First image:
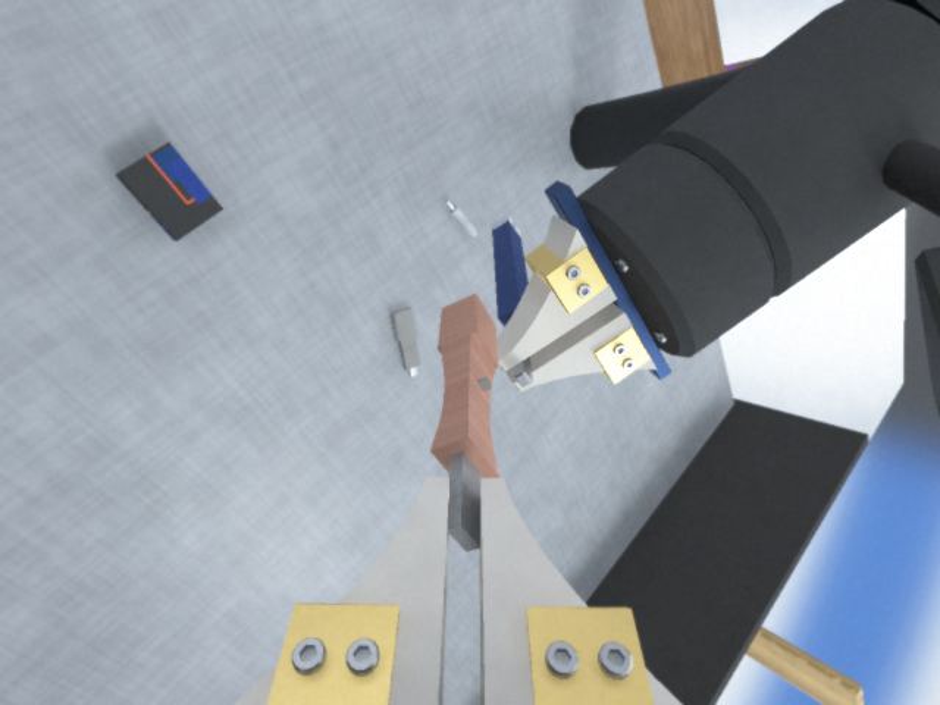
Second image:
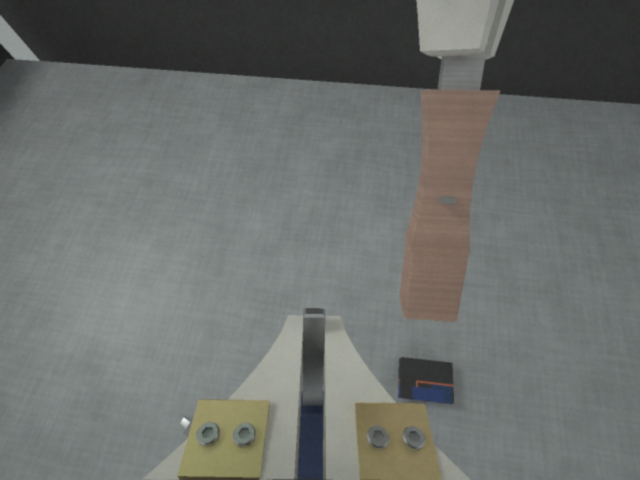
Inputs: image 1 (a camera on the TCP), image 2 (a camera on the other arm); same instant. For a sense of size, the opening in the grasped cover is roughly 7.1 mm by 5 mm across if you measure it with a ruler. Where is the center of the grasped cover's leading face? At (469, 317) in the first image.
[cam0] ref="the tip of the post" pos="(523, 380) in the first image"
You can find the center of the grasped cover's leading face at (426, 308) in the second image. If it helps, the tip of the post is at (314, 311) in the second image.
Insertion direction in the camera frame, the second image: [-0.02, 0.93, 0.38]
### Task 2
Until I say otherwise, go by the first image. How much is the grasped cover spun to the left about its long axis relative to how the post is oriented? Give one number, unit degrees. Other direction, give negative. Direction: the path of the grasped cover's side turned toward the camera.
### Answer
-7
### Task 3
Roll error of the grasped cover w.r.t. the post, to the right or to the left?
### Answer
Right
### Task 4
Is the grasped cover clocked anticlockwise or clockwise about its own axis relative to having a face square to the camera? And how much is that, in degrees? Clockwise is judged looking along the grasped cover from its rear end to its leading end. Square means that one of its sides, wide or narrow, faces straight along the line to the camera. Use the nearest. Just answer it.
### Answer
29° anticlockwise
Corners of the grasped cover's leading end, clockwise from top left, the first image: (440, 308), (476, 292), (497, 327), (462, 341)
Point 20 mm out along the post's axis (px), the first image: (528, 420)
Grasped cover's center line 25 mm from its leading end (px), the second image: (437, 230)
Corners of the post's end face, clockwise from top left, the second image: (305, 308), (322, 308), (322, 313), (305, 313)
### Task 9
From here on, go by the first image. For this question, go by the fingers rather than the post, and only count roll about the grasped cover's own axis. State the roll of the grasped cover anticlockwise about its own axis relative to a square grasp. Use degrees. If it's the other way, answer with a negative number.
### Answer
+29
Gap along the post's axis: 0.9 mm
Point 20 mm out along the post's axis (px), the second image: (315, 249)
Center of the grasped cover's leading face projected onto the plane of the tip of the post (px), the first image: (469, 316)
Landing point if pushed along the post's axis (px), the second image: (425, 311)
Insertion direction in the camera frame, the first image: [0.01, -0.61, 0.79]
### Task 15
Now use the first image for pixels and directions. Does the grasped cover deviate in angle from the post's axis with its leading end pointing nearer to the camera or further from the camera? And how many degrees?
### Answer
1° nearer
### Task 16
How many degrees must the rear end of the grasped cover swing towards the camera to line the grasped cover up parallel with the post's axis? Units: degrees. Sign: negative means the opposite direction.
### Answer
+1
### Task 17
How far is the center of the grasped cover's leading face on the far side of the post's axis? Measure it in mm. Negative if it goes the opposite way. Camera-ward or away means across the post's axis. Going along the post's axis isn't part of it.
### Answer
-28.9
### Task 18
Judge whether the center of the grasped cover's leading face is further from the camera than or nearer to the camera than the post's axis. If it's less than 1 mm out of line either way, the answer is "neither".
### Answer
Nearer
